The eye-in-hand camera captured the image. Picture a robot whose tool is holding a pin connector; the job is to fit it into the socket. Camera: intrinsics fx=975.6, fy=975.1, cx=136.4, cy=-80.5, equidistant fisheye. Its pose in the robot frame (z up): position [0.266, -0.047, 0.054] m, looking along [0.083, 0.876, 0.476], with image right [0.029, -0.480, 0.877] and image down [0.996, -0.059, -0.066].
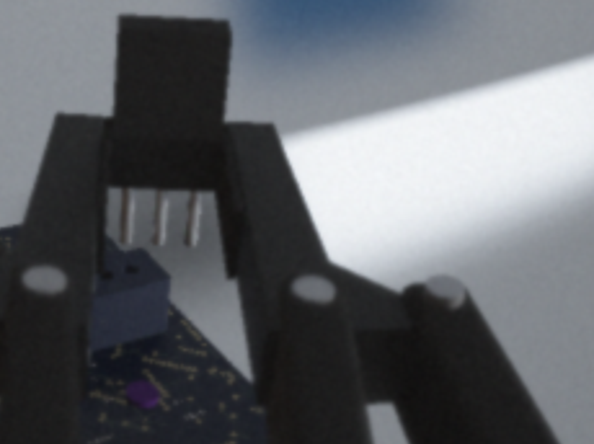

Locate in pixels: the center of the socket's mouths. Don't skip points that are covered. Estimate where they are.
(105, 275)
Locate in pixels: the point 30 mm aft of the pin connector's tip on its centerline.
(171, 67)
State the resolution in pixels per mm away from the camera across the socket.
3.1
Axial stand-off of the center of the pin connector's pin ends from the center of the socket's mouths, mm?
17.8 mm
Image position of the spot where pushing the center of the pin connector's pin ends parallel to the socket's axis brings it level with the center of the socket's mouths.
(150, 330)
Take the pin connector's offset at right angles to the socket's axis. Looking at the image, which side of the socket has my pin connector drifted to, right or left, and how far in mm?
Right, 8.3 mm
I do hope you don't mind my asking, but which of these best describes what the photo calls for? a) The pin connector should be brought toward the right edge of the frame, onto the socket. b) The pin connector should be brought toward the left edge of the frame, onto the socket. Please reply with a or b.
b
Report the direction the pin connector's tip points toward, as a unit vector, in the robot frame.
[0.98, 0.18, 0.00]
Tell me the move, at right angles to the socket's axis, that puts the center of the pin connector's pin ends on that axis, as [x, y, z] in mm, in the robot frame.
[-3.1, 17.4, 0.6]
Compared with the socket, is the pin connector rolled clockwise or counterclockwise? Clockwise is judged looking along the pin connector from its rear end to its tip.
clockwise
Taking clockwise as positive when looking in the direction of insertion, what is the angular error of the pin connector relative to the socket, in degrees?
28.6°
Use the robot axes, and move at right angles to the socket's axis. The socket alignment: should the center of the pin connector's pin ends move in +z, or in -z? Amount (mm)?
+z, 0.6 mm
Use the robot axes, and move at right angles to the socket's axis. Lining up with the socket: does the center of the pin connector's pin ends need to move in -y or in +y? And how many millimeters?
+y, 17.4 mm
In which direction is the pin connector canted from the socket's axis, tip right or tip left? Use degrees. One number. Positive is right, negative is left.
0.0
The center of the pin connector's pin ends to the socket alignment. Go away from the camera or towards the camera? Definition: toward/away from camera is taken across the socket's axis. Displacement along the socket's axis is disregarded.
away
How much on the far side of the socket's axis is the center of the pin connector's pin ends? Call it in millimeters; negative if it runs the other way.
-15.6
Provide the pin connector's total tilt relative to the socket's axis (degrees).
0.0 degrees
